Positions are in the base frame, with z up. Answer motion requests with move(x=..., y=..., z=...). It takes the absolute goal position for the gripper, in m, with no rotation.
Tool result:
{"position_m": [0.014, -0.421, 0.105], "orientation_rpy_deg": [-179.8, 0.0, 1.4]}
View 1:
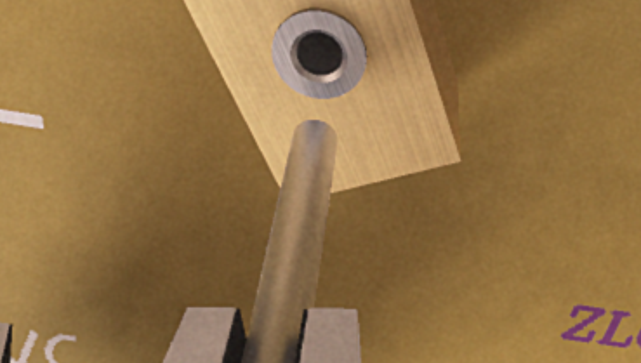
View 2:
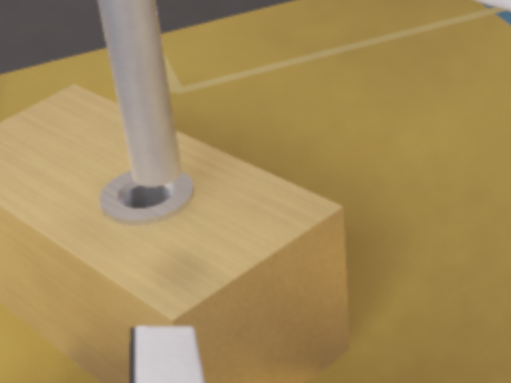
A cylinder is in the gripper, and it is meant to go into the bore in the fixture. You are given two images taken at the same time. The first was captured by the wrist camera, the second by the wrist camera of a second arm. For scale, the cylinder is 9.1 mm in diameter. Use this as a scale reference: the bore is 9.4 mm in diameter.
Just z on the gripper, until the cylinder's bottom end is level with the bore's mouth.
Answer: move(x=0.014, y=-0.421, z=0.094)

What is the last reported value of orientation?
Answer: [-179.8, 0.0, 1.4]
